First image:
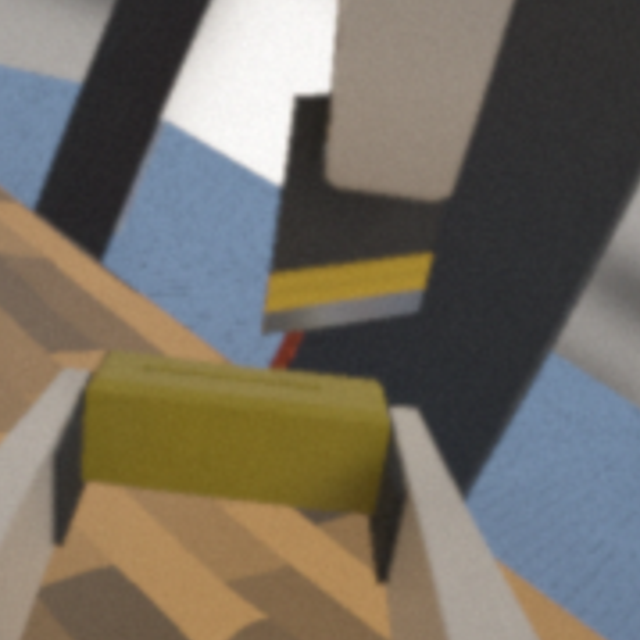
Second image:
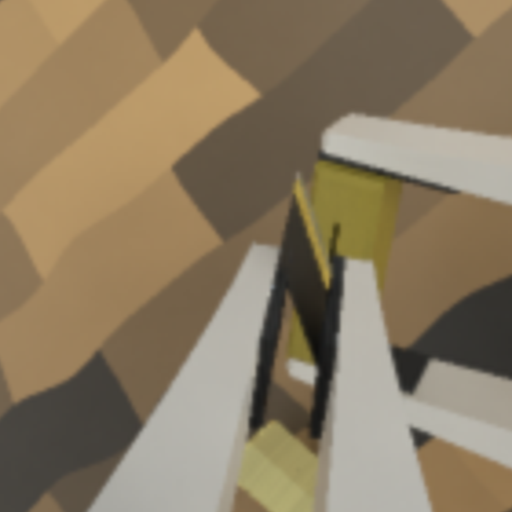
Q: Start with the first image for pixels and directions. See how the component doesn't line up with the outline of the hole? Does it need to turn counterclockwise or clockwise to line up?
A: clockwise
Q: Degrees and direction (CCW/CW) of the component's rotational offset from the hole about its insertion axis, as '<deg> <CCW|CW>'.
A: 25 CCW
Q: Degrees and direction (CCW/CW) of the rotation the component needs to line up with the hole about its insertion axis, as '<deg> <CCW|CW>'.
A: 25 CW
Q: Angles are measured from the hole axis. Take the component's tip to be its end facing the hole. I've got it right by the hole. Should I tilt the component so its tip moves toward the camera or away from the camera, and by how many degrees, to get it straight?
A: Tip toward the camera, 18°
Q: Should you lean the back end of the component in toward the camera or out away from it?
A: away
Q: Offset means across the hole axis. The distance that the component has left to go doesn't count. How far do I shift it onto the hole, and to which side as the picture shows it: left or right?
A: 14 mm to the left
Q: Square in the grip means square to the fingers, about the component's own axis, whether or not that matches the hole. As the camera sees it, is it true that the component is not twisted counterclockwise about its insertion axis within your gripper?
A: No
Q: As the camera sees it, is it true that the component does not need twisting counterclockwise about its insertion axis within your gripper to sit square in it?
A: Yes
